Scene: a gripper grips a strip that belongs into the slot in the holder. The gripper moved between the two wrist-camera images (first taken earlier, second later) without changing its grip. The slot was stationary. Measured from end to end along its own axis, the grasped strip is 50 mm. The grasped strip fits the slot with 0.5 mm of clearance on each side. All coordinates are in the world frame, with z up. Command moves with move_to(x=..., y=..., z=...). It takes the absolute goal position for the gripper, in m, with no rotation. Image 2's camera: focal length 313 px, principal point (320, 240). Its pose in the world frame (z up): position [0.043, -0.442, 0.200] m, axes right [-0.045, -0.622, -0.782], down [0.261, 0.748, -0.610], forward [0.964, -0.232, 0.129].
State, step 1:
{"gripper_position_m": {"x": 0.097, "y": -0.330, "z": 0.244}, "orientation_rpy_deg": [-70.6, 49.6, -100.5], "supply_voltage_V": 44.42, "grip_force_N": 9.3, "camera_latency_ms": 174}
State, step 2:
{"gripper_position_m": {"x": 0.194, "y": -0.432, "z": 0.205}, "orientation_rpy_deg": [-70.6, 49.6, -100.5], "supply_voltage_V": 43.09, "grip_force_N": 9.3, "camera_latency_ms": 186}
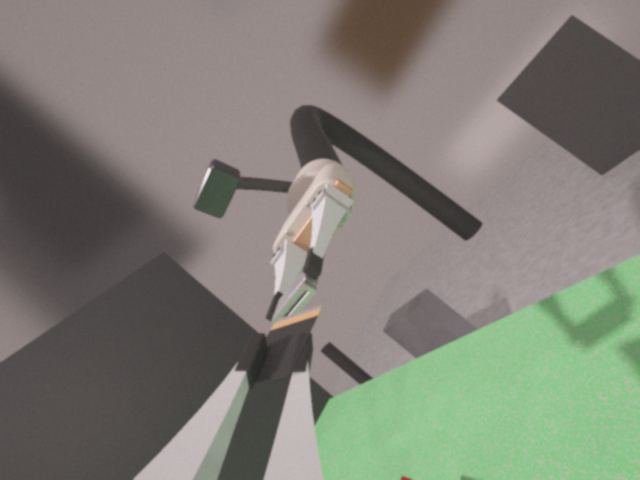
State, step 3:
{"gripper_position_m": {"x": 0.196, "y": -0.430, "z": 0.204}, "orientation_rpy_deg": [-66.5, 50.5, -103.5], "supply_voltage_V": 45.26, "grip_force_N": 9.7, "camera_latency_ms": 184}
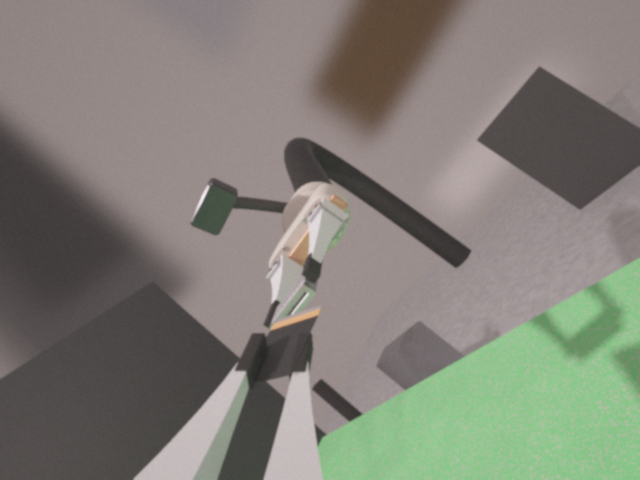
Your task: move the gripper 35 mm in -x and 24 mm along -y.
move_to(x=0.161, y=-0.454, z=0.204)
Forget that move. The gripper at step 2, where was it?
{"x": 0.194, "y": -0.432, "z": 0.205}
